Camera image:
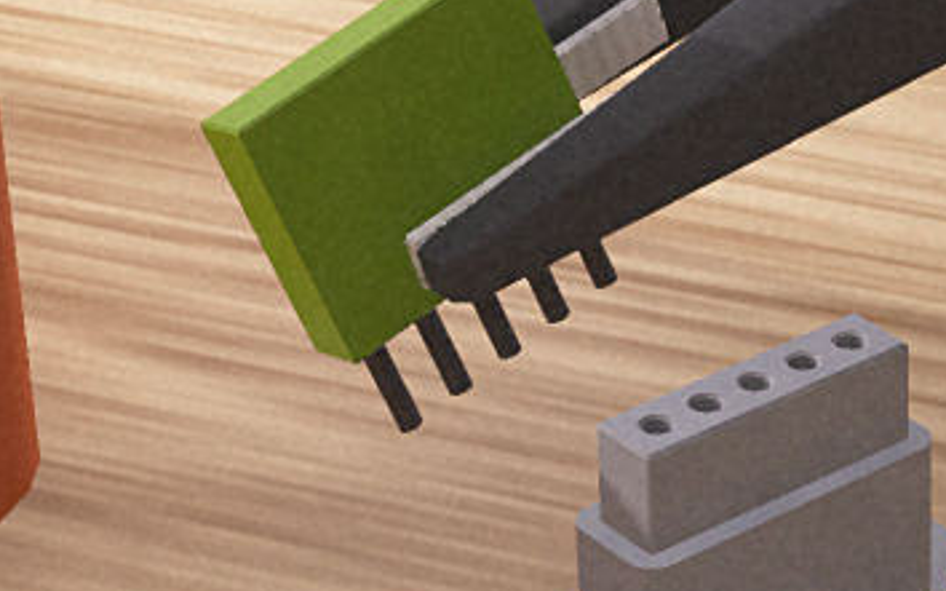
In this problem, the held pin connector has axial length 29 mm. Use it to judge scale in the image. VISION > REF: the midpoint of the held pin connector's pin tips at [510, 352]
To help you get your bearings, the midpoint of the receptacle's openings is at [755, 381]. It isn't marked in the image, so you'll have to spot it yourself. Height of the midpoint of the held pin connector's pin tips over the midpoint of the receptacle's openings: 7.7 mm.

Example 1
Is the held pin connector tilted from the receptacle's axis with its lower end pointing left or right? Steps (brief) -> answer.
Lower end at [510, 352]
20 mm back along its center line: [405, 138]
If it were straight, that would be at [498, 126]
The difference has a component of 94.3 px left
At about 13.15 px/mm, that's 94.3 / 13.15 = 7.2 mm
Its tail end leans asin(7.2 / 20) = 21° that way, so its lower end points right
Answer: Right
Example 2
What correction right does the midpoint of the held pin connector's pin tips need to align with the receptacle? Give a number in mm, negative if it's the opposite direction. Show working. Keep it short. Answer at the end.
Lower end at [510, 352], receptacle at [755, 381]
Gap along the axis ≈ 7.7 mm
Pushed straight in, it lands at [514, 436]
Its miss has a component of 242.3 px left
Scale that way ≈ 12.44 px/mm
Offset = 242.3 / 12.44 = 19.5 mm
Answer: 19.5
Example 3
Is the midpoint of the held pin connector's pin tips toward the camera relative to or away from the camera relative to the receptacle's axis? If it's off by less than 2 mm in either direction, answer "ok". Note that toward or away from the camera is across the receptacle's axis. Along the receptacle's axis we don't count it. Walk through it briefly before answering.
Lower end at [510, 352], receptacle at [755, 381]
Gap along the axis ≈ 7.7 mm
Pushed straight in, it lands at [514, 436]
Its miss has a component of 45.8 px toward the camera
Scale that way ≈ 6.48 px/mm
Offset = 45.8 / 6.48 = 7.1 mm
Answer: Toward
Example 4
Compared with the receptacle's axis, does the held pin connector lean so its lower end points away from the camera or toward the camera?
Toward
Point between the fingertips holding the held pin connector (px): [383, 243]
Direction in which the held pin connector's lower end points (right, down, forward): [0.36, 0.84, 0.41]
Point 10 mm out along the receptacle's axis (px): [753, 274]
